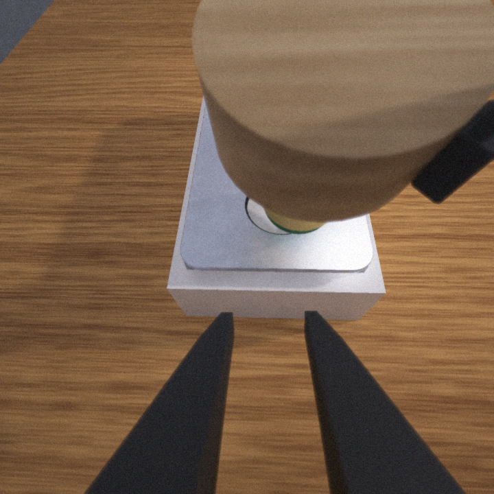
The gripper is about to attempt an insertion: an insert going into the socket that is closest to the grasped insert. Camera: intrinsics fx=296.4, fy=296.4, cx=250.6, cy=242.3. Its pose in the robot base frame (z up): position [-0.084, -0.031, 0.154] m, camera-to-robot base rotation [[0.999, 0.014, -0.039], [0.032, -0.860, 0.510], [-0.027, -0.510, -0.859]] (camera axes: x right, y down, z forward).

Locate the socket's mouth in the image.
[280, 204]
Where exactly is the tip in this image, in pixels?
[297, 202]
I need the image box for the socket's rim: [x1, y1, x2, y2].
[247, 179, 315, 232]
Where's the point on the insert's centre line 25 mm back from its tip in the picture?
[305, 172]
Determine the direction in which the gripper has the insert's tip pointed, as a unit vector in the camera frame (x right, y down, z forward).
[0.04, 0.30, 0.95]
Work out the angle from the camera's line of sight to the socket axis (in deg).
38
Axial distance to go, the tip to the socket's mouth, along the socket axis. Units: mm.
3.4 mm
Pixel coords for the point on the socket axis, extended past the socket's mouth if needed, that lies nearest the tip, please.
[281, 199]
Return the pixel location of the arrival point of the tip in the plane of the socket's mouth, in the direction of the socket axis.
[296, 207]
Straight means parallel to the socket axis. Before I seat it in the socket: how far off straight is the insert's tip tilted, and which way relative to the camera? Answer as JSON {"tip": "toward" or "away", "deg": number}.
{"tip": "away", "deg": 13}
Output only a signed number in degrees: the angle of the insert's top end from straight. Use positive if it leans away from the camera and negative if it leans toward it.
-13
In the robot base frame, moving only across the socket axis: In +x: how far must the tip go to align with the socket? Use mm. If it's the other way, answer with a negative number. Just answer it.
-7.0
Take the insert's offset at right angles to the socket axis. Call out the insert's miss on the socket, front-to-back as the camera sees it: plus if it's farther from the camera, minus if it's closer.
-0.9 mm
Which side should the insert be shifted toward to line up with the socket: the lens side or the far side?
the far side
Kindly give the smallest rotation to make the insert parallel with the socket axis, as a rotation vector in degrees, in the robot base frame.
[-13, 0, 0]
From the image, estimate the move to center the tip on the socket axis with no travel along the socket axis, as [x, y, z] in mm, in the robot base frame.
[-7.0, 1.9, 0.0]
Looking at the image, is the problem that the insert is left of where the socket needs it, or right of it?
It's right of it.
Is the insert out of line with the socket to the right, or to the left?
right
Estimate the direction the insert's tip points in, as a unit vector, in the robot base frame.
[0.01, 0.22, -0.97]
